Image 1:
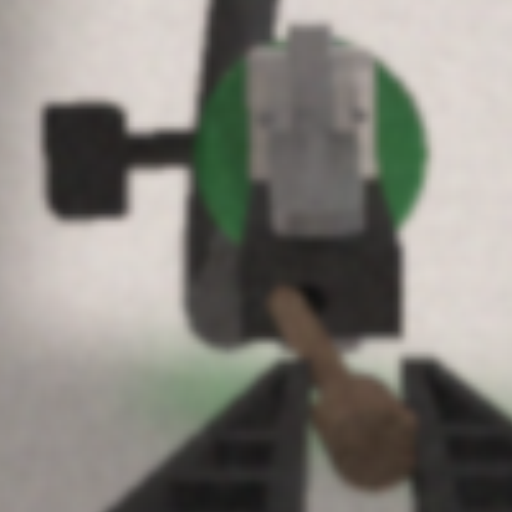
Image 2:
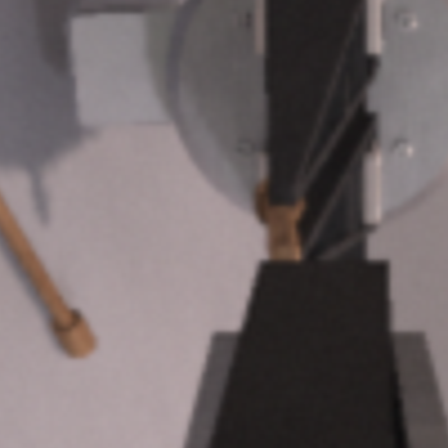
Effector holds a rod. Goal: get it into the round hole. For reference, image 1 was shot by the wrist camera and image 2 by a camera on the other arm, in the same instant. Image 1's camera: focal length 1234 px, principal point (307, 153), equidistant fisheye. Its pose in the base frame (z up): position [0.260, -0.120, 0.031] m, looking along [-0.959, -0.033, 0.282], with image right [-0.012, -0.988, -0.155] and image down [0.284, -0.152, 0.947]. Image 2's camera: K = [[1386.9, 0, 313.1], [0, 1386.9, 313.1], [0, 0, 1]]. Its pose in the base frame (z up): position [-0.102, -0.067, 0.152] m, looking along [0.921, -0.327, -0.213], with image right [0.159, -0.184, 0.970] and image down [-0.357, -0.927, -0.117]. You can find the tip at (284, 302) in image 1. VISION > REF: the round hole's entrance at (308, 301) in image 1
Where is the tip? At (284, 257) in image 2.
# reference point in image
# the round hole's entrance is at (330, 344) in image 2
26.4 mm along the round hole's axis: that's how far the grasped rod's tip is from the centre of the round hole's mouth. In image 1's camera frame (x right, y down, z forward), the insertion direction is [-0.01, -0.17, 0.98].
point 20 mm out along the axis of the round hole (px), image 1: (308, 338)
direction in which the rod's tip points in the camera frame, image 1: [-0.14, -0.08, 0.99]
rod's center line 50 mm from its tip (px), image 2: (278, 212)
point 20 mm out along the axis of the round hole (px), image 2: (335, 294)
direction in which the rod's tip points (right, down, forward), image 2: [0.04, 0.21, -0.98]
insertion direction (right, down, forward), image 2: [-0.05, 0.34, -0.94]
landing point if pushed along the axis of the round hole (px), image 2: (270, 318)
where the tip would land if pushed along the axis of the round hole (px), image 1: (286, 258)
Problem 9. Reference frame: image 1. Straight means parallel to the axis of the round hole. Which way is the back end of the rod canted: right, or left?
It's canted right.
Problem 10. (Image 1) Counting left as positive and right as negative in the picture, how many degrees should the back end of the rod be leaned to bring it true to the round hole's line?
8°
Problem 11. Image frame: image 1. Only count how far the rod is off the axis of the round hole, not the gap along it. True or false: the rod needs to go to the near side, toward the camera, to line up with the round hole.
False
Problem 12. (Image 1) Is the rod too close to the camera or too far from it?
Too close
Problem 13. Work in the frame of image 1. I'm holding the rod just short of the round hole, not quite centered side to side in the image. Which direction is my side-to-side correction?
Rightward.
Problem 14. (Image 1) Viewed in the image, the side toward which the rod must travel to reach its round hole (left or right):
Right
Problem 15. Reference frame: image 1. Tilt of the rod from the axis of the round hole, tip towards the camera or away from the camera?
away
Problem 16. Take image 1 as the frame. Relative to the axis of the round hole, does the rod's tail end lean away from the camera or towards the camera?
towards
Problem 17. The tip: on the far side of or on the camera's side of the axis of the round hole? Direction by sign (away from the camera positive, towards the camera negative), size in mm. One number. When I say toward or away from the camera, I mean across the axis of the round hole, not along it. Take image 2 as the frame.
-2.3
